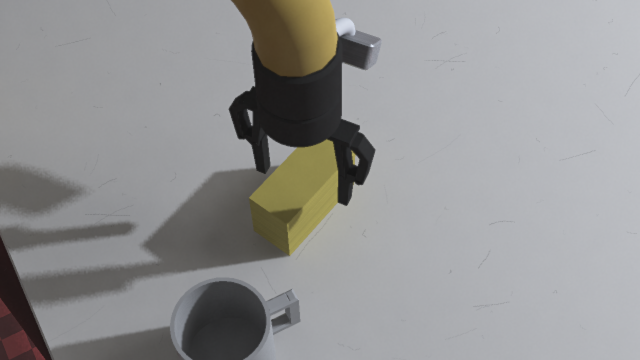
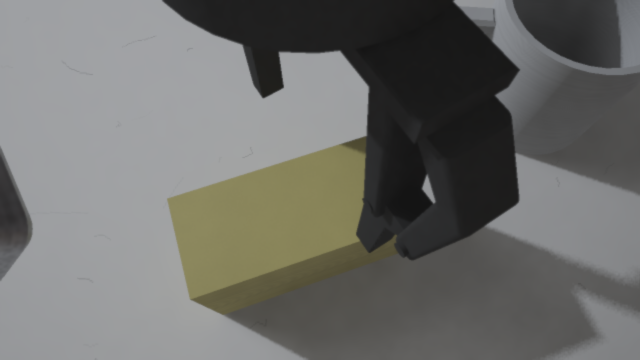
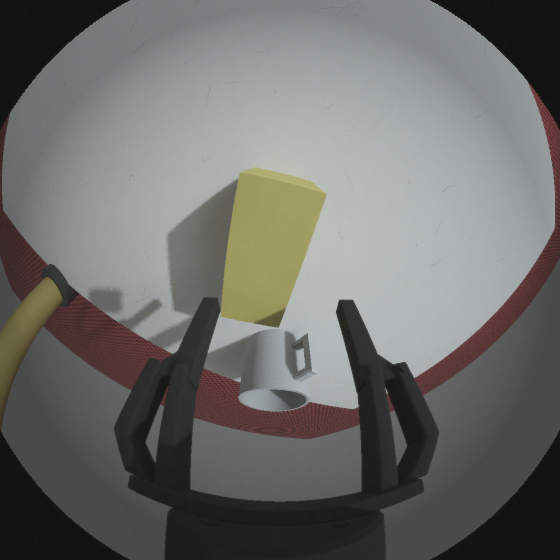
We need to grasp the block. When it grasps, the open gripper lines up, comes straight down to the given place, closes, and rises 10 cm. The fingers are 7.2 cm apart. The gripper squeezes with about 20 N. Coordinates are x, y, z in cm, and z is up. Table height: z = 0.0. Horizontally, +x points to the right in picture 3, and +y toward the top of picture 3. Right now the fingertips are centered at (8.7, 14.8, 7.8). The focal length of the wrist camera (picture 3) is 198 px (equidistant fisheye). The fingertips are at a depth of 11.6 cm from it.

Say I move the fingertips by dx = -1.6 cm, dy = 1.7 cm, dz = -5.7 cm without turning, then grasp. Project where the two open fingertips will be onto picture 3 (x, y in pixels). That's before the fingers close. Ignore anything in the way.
(215, 241) and (304, 241)

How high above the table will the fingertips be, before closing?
2.1 cm

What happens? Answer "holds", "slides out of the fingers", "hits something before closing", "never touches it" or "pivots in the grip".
holds

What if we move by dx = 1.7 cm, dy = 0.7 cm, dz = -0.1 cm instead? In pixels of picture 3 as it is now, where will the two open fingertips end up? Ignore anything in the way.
(245, 294) and (365, 295)

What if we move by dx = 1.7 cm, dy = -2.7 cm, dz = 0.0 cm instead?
(251, 333) and (352, 333)
